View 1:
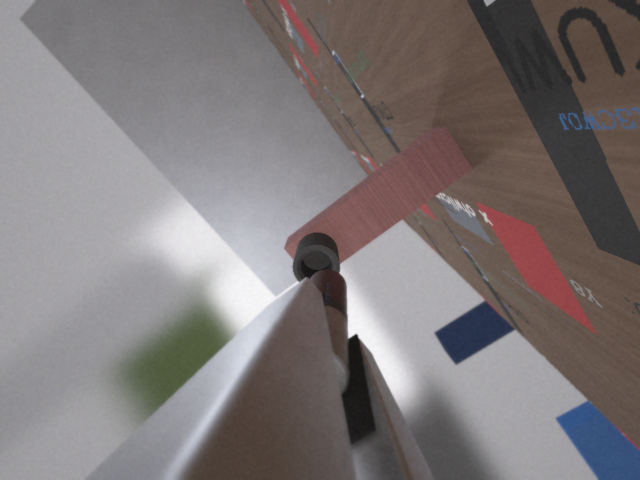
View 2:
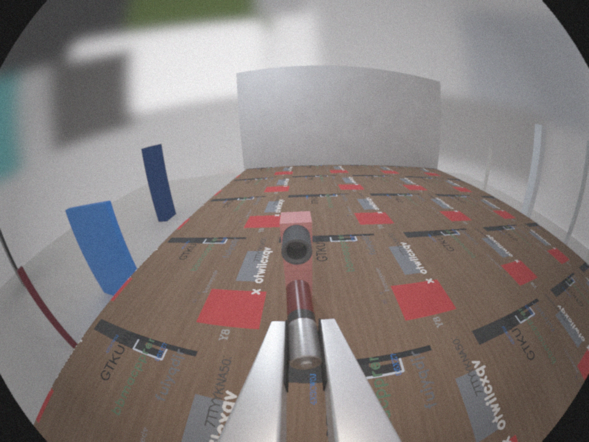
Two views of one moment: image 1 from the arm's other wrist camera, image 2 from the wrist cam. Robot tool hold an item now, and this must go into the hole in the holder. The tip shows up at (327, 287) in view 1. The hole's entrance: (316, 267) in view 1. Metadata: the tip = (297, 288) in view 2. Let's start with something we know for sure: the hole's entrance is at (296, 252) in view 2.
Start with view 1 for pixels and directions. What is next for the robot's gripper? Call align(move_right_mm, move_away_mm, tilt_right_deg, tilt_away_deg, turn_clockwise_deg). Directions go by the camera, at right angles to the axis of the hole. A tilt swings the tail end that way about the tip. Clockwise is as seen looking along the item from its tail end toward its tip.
align(-4.5, 3.7, 3, 1, 0)
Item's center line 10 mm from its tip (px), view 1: (326, 299)
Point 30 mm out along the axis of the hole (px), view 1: (314, 296)
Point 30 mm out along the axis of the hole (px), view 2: (297, 281)
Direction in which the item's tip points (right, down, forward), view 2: [-0.06, -0.40, 0.92]
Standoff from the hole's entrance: 29.7 mm
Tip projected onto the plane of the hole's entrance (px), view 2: (297, 259)
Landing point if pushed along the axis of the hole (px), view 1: (326, 260)
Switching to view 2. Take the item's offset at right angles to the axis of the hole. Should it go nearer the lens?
Yes
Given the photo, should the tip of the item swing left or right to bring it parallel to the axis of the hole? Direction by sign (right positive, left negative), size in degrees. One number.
3.2
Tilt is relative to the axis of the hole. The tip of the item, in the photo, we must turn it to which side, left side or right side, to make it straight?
right
